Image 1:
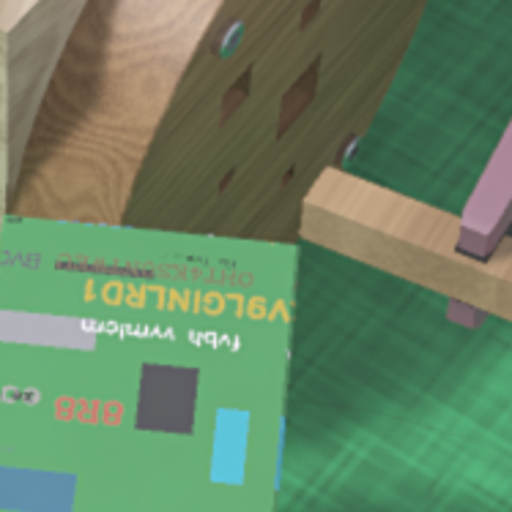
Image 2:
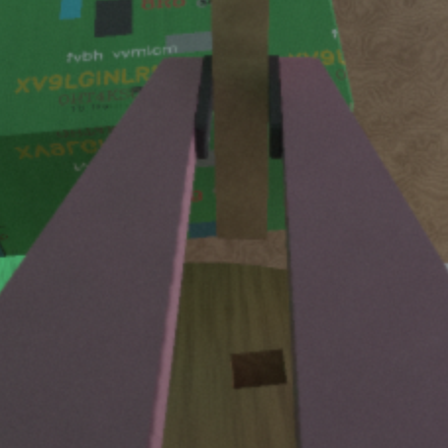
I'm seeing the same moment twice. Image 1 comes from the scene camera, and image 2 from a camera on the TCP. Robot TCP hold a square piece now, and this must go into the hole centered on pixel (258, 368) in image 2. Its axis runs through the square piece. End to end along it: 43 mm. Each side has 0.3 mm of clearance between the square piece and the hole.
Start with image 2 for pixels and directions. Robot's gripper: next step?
Swing the square piece's back end 3.9° left and 6.3° to the far side, pivoting on its leading end. Roll it 3.8° counterclockwise, as seen from its back end. Move the square piece 9.9 mm to the near side. Then push it straight in.
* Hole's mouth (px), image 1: (235, 95)
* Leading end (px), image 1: (312, 201)
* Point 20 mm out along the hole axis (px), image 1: (346, 156)
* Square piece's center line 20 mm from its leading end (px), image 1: (434, 249)
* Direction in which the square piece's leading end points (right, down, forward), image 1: [-0.87, -0.38, 0.31]
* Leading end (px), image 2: (242, 224)
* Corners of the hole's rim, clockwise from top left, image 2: (230, 354), (282, 348), (287, 383), (232, 389)
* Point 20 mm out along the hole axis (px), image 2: (248, 258)
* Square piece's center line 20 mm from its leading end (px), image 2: (241, 115)
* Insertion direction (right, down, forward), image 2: [0.07, 0.94, 0.33]
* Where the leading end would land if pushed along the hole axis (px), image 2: (252, 330)
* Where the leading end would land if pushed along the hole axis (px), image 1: (199, 138)
